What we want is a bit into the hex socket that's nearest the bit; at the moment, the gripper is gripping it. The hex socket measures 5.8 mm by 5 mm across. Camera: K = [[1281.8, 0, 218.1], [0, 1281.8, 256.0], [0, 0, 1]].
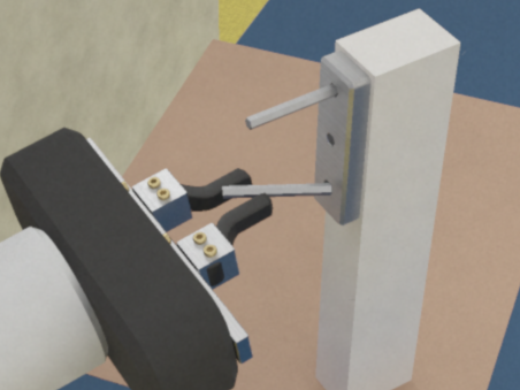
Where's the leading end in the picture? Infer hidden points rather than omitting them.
[331, 189]
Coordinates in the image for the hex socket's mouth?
[327, 185]
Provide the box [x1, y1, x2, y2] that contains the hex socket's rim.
[323, 179, 331, 192]
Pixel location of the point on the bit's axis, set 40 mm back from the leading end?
[232, 192]
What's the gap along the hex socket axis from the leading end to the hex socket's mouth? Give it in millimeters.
2.0 mm
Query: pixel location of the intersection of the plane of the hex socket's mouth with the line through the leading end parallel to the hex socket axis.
[335, 187]
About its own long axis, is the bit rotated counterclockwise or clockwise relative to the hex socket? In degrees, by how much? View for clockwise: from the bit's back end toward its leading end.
Hard to tell from this view: somewhere between 9 degrees clockwise and 35 degrees counterclockwise. A closer look or another angle would help.
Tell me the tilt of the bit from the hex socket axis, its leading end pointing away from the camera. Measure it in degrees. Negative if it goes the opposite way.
-21
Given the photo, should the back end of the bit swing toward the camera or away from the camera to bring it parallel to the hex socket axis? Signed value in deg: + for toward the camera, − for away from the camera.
21
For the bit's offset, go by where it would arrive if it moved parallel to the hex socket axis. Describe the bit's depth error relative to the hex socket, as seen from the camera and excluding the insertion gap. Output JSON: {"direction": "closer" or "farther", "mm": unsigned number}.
{"direction": "closer", "mm": 6.2}
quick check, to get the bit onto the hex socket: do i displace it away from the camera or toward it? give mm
away from the camera, 6.2 mm
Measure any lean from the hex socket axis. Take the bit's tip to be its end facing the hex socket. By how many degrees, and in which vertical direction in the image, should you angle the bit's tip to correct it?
21° up
